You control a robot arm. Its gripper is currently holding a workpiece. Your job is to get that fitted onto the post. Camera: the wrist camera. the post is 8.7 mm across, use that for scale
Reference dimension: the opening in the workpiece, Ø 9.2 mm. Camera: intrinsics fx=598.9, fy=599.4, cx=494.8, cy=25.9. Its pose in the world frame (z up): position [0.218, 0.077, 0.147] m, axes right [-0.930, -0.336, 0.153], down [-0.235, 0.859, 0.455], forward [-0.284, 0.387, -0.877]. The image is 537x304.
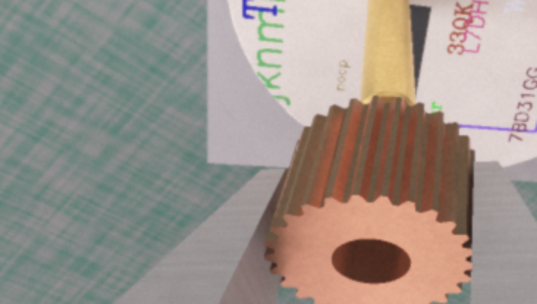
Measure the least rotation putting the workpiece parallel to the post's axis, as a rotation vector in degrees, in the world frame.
[11, -4, 0]
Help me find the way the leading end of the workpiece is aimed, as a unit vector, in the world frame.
[-0.07, -0.19, -0.98]
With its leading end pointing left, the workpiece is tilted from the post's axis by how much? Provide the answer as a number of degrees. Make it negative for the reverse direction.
-7
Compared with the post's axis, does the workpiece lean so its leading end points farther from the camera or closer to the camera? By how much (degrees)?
closer, 9 degrees
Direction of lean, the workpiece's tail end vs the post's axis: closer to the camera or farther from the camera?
farther
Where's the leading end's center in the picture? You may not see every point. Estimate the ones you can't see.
(387, 161)
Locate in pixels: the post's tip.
(387, 116)
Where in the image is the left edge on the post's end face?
(362, 117)
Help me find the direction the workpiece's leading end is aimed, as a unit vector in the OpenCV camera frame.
[-0.02, -0.59, 0.81]
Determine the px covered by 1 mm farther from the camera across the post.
5.4
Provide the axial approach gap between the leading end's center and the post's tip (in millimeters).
10.2 mm
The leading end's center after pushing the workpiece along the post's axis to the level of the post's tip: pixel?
(387, 117)
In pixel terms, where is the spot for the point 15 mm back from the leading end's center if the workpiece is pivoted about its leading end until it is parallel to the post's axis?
(386, 246)
